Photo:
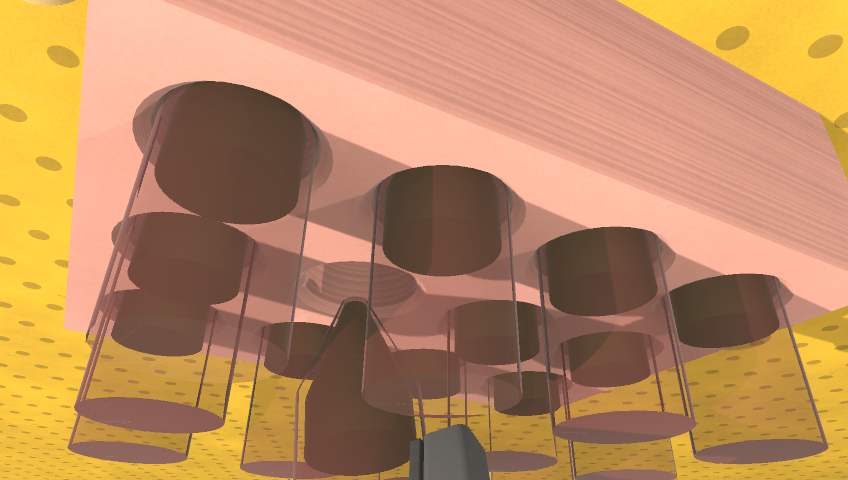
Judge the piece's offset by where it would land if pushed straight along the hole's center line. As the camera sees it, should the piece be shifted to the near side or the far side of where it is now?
the far side

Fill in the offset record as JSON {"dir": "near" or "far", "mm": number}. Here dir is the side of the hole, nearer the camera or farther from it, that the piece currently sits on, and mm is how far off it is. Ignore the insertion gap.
{"dir": "near", "mm": 2}

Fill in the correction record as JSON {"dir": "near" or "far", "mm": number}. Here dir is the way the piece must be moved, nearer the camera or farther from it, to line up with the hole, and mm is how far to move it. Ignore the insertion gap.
{"dir": "far", "mm": 2}

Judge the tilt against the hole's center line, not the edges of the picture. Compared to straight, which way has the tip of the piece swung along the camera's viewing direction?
Away from the camera

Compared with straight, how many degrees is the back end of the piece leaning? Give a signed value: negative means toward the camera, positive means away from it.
-12°

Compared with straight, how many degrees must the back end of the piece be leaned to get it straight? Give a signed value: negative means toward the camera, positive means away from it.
+12°

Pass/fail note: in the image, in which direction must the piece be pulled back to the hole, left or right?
Right

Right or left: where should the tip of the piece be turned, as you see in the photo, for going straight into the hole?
right

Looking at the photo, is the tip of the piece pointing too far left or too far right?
It's pointing too far left.
